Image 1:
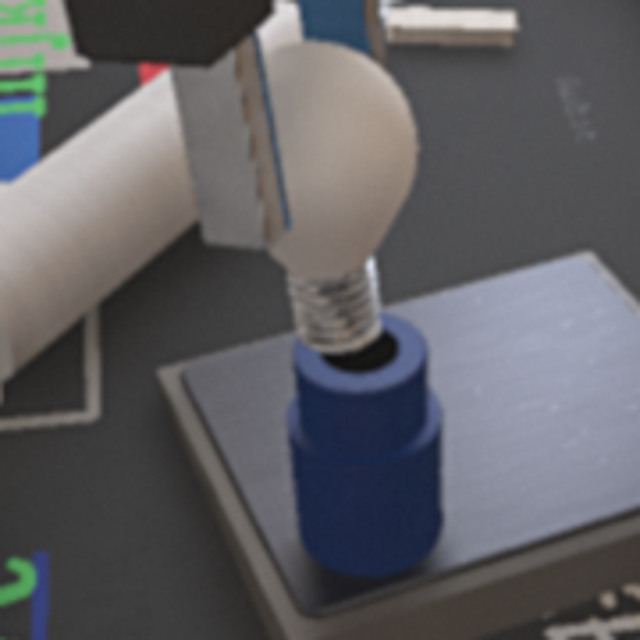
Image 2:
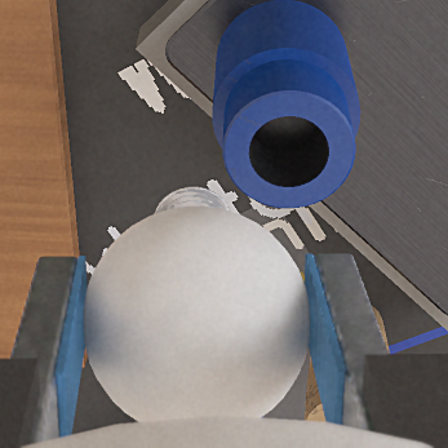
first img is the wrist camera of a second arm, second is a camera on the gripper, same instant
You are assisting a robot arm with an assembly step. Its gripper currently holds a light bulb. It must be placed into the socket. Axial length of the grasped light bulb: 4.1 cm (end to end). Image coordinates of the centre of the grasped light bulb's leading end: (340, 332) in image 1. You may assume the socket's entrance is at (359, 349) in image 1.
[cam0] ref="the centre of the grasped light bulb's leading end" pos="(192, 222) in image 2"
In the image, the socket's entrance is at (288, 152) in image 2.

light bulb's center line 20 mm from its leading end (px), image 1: (320, 203)
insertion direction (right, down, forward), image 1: [0.03, 0.75, 0.66]
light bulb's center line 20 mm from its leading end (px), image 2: (195, 288)
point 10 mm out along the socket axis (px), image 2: (291, 183)
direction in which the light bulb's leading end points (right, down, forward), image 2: [-0.01, -0.34, 0.94]
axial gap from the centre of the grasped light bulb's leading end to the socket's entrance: 14.6 mm
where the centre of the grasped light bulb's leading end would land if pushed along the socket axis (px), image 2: (197, 174)
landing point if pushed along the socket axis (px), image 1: (346, 411)

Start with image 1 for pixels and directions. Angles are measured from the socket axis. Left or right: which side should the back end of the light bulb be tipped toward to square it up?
Right

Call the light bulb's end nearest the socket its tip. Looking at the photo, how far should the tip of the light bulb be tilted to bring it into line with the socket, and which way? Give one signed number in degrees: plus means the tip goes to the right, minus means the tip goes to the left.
-4°

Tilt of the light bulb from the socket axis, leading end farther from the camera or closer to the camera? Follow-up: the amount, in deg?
6 degrees closer

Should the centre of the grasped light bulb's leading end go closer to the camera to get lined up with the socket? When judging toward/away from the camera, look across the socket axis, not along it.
no
